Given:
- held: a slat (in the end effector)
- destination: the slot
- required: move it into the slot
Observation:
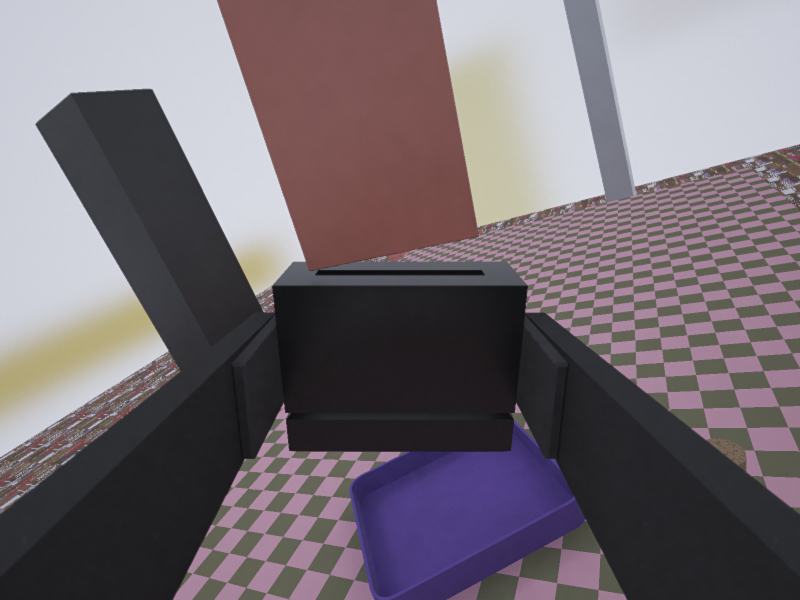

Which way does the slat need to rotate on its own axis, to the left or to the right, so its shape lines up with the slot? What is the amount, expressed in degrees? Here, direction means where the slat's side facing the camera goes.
right, 6 degrees

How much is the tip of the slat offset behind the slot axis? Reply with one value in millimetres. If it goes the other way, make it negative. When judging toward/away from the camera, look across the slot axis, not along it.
-5.4

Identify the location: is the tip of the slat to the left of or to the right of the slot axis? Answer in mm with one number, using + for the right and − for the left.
-1.6

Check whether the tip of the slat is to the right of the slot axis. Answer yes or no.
no

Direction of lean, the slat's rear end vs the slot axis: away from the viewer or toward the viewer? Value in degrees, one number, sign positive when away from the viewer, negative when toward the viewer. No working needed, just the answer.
-3

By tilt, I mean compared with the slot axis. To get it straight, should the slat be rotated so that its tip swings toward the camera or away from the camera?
Toward the camera

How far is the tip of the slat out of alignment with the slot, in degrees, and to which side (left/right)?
14 degrees, right

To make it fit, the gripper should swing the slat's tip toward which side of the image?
Left
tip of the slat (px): [391, 252]
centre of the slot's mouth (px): [400, 272]
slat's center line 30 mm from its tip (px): [347, 82]
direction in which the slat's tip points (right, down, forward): [0.24, 0.90, 0.37]
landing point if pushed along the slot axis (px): [392, 280]
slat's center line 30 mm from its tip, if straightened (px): [390, 77]
